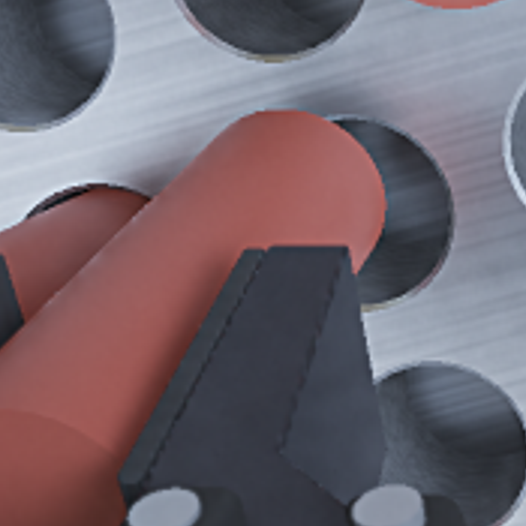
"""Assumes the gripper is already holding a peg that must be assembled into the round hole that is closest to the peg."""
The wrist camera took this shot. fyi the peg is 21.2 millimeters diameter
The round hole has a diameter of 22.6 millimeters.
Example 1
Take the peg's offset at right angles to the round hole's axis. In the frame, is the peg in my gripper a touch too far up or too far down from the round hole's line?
up
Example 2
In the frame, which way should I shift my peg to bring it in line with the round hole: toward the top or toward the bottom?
bottom
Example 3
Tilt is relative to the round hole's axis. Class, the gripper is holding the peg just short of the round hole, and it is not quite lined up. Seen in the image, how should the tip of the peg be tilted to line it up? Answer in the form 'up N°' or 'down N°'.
down 10.3°
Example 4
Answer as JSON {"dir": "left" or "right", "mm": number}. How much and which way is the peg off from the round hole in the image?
{"dir": "left", "mm": 5}
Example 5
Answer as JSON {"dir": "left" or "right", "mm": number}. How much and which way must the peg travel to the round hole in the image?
{"dir": "right", "mm": 5}
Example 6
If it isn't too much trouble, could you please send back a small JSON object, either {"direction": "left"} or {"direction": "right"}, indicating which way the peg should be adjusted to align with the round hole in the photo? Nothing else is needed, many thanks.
{"direction": "right"}
